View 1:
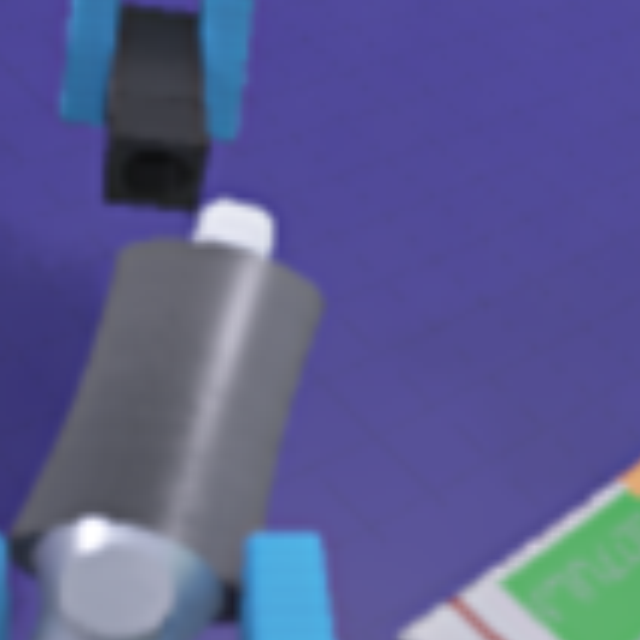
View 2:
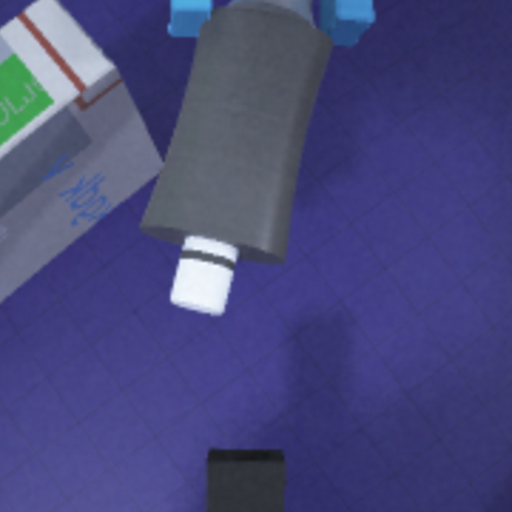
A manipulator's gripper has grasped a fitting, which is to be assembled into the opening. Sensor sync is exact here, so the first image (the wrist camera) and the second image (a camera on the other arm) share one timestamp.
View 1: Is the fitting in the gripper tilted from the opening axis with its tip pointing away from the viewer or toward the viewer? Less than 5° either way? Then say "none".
toward
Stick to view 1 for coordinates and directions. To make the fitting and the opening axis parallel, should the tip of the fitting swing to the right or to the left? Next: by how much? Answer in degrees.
left, 15°
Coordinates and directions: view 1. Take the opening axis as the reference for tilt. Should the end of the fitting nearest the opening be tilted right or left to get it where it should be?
left
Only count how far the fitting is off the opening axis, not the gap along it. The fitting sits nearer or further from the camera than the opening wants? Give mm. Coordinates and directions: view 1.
Nearer, 7.1 mm.
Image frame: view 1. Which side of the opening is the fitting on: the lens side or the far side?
the lens side
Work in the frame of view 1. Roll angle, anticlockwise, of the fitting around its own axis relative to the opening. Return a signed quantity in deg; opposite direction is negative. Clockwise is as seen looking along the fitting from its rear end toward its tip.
1
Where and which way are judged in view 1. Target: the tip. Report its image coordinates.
(237, 224)
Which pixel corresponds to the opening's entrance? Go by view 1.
(156, 175)
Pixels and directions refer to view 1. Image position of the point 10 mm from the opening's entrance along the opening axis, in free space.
(157, 218)
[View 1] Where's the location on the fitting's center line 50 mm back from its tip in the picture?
(119, 607)
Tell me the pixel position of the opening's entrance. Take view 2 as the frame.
(245, 455)
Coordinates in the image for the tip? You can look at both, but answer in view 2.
(196, 307)
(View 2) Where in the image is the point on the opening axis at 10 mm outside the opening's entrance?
(246, 392)
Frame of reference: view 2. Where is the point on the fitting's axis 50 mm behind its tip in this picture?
(271, 15)
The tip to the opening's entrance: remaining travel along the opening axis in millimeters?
23.3 mm
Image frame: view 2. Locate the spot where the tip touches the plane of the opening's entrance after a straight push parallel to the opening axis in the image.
(196, 468)
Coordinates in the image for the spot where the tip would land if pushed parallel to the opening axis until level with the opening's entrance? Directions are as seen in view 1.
(225, 119)
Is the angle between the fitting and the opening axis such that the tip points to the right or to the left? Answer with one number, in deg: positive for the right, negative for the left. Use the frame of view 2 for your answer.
-13
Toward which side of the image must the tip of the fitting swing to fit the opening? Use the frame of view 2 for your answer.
Right
